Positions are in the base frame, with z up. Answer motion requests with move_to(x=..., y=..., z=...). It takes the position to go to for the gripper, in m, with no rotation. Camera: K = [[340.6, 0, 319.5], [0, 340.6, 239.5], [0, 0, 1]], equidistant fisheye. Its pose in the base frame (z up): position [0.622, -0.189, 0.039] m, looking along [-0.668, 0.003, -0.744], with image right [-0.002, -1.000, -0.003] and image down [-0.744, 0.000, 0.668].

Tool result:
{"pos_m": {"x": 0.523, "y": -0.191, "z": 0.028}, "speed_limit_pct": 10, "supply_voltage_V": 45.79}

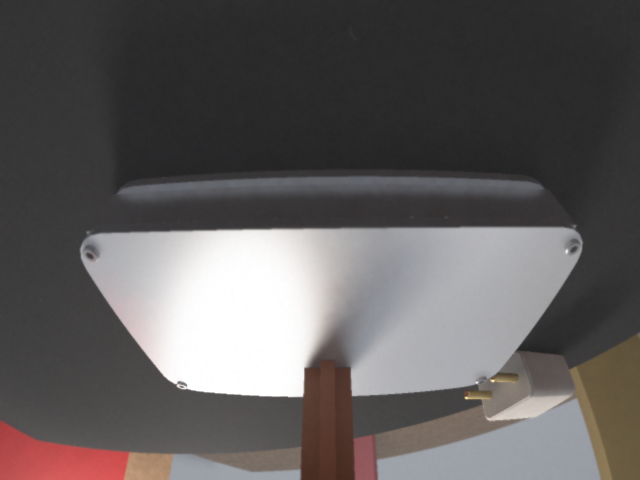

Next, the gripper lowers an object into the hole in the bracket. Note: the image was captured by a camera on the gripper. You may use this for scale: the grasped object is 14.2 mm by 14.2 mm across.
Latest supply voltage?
45.79 V
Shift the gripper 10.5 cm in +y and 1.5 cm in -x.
move_to(x=0.508, y=-0.086, z=0.028)
